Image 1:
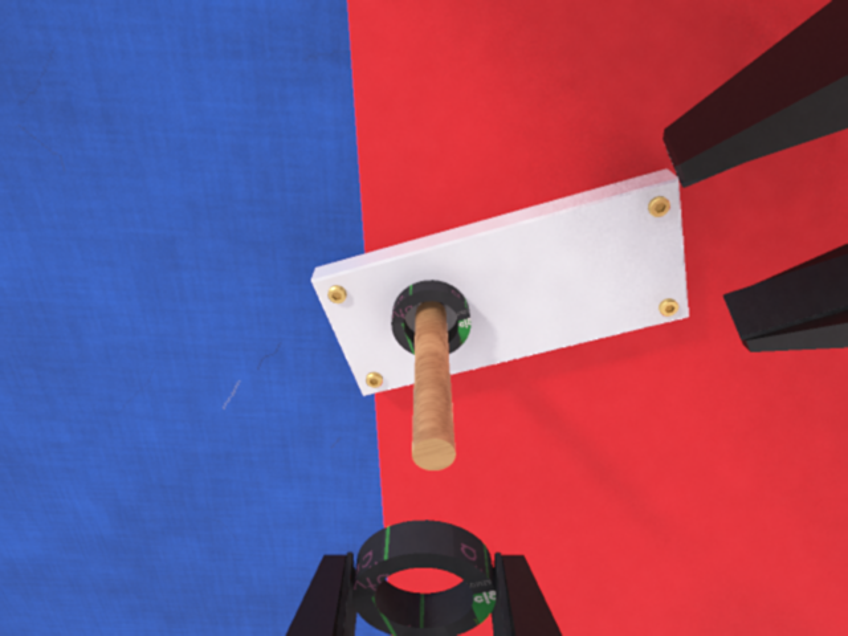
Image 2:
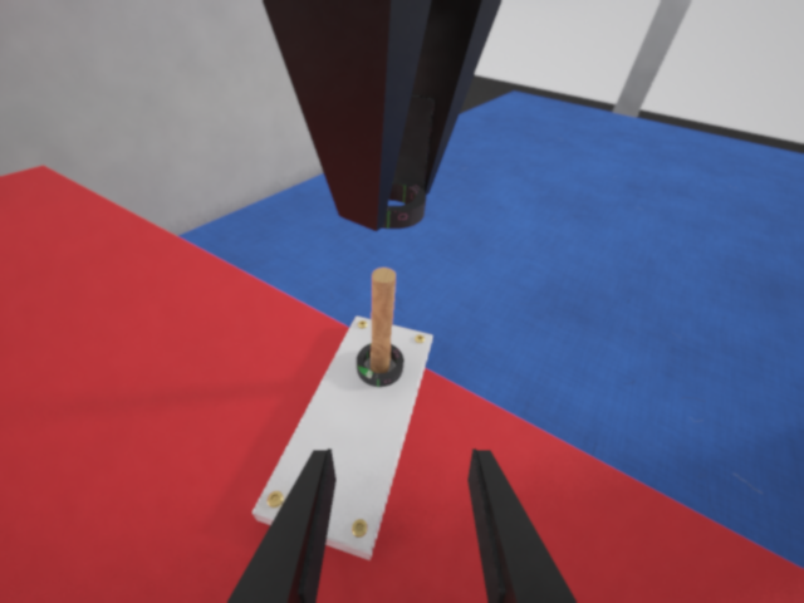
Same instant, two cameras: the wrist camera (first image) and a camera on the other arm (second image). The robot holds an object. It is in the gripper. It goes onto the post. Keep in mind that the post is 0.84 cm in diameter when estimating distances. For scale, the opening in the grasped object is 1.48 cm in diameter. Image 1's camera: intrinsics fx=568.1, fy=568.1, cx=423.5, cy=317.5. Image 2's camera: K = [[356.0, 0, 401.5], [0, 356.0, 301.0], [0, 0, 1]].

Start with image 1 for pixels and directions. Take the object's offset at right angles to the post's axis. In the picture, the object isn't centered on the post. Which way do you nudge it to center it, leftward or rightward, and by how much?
Rightward, 1.9 mm

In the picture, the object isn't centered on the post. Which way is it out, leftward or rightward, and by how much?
Leftward, 1.9 mm
